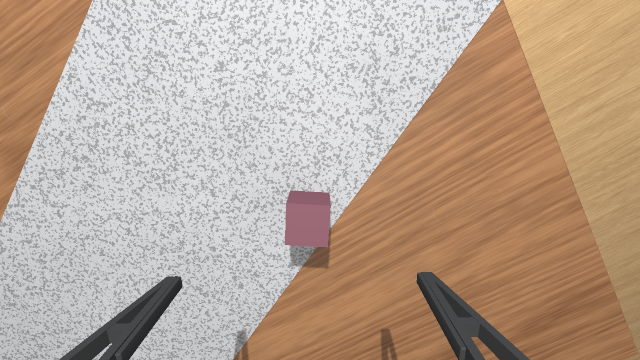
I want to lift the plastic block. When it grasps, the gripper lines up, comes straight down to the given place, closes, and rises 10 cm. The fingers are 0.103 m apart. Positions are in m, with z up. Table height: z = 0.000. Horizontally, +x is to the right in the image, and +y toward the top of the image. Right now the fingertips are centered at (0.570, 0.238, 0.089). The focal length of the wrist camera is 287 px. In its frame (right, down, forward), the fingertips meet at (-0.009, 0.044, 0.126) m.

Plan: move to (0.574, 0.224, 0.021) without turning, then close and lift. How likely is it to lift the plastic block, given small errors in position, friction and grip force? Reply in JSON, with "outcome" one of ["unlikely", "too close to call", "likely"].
{"outcome": "likely"}

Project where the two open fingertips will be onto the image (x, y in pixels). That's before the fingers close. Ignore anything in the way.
(235, 238) and (387, 236)

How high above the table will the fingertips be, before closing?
0.021 m
